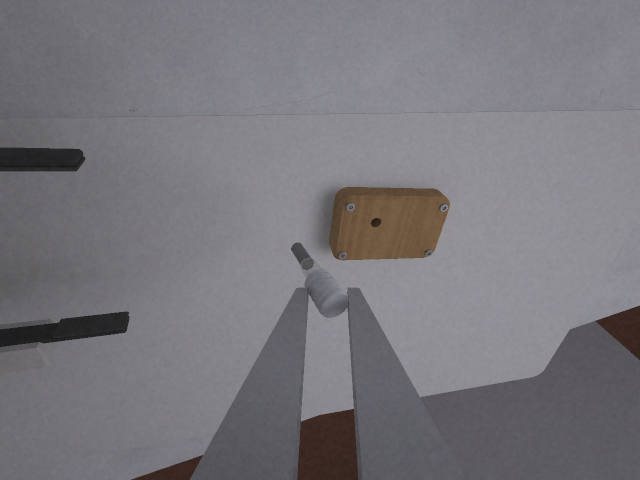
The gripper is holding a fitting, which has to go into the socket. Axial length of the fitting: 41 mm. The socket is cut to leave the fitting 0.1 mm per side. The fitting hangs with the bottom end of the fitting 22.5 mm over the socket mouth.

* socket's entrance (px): x=375, y=222
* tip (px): x=296, y=247
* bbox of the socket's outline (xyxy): [370, 218, 380, 227]
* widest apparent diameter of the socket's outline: 11 px
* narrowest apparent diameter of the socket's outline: 8 px
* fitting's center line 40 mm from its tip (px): x=334, y=304
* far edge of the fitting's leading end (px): x=298, y=251
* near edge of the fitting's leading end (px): x=294, y=243
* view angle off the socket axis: 36.4°
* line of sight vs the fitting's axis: 38.7°
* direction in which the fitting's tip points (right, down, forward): [-0.42, -0.50, 0.76]
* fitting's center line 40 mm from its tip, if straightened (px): x=309, y=310
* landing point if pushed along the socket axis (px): x=291, y=222

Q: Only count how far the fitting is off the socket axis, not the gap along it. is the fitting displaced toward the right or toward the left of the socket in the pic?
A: toward the left

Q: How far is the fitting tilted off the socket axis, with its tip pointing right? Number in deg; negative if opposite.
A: -12.7

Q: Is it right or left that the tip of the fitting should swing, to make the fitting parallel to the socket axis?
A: right

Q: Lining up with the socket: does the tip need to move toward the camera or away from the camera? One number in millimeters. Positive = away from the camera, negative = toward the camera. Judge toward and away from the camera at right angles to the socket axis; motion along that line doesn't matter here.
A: 20.7

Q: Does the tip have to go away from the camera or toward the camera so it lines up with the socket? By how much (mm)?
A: away, 20.7 mm
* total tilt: 13.4°
